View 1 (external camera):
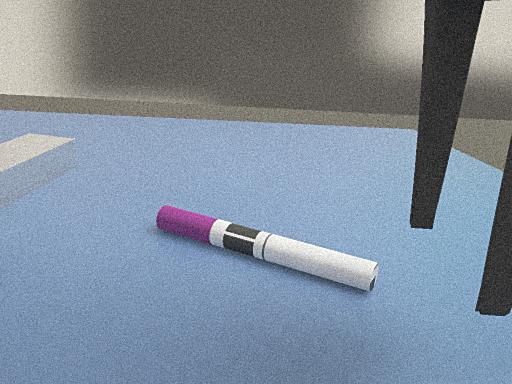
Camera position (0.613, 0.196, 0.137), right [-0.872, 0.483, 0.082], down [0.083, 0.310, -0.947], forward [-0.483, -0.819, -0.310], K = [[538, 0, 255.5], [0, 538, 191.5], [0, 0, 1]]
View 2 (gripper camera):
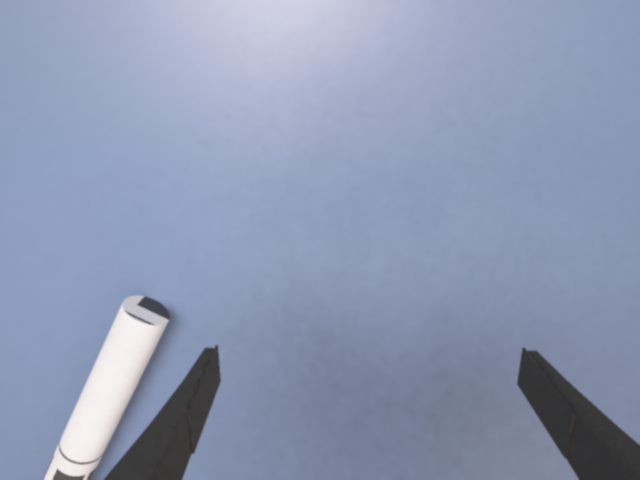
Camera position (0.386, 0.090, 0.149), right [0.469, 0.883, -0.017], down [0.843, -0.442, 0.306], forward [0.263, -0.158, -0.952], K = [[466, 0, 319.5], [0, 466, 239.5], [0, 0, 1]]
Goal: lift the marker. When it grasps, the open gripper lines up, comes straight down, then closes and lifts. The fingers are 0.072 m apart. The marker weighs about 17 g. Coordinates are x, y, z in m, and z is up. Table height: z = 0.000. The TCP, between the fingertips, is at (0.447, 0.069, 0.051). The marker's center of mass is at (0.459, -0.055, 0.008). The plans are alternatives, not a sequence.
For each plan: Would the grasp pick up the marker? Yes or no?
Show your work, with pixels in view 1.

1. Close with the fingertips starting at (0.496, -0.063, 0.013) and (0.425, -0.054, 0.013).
Open fingertips: (196, 240) and (308, 230)
Their height above the table: 0.013 m
Way in: clear.
The fingers overlap it by 0.003 m from their tips.
They meet a corner or a slope.
That's too steep for friction to hold.
Answer: No

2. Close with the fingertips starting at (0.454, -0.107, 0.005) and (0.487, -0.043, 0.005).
Open fingertips: (228, 218) and (224, 264)
Their height above the table: 0.005 m
Way in: clear.
The fingers overlap it by 0.011 m from their tips.
Width at the pads: 0.023 m
Once gripped, the pads press on it head-on.
Weight: about 17 g
Center of mass: (258, 244), 0.023 m horizontally from the middle of where it's gripped
The pads can hold that.
Answer: Yes

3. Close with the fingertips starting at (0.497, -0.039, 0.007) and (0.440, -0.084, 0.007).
Open fingertips: (212, 266) and (262, 224)
Their height above the table: 0.007 m
Way in: clear.
The fingers overlap it by 0.009 m from their tips.
Width at the pads: 0.016 m
Once gripped, the pads press on it head-on.
Weight: about 17 g
Center of mass: (258, 244), 0.010 m horizontally from the middle of where it's gripped
The pads can hold that.
Answer: Yes

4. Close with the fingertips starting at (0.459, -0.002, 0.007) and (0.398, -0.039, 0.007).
Open fingertips: (309, 286) and (356, 242)
Their height above the table: 0.007 m
Way in: clear.
The fingers overlap it by 0.009 m from their tips.
Width at the pads: 0.016 m
Once gripped, the pads press on it about 5° from head-on.
Weight: about 17 g
Center of mass: (258, 244), 0.046 m horizontally from the middle of where it's gripped
The pads can hold that.
Answer: Yes

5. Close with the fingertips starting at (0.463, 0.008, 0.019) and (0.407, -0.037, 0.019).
Open fingertips: (316, 276) and (349, 229)
Their height above the table: 0.019 m
Way in: clear.
Between the pads: nothing. They close 0.002 m short of it.
Answer: No
